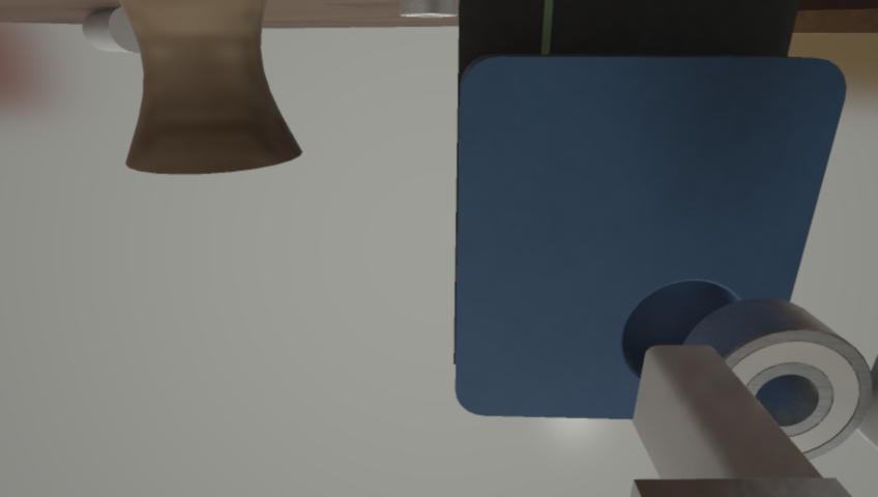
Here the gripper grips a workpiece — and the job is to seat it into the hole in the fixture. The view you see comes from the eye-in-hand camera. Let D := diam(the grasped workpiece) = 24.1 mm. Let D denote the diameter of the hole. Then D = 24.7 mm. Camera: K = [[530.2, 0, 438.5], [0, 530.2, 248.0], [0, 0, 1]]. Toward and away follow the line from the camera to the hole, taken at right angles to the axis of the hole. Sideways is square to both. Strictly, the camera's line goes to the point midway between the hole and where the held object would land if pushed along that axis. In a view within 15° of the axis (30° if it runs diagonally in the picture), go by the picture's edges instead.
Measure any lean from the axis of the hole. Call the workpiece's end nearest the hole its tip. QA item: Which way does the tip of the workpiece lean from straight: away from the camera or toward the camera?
The tip leans 4° away from the camera.

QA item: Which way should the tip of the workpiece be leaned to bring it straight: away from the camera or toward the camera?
The tip should be leaned 4° toward the camera.

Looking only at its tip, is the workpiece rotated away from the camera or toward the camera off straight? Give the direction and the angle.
Away from the camera, 4°

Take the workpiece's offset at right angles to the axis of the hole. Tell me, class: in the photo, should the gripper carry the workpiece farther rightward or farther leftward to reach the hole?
It should carry it farther leftward.

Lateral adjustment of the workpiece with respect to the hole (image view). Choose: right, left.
Left

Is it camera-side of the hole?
Yes.

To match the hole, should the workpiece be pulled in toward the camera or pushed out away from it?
Pushed out

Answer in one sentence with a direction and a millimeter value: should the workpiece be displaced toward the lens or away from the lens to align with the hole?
It should be displaced 1 mm away from the lens.
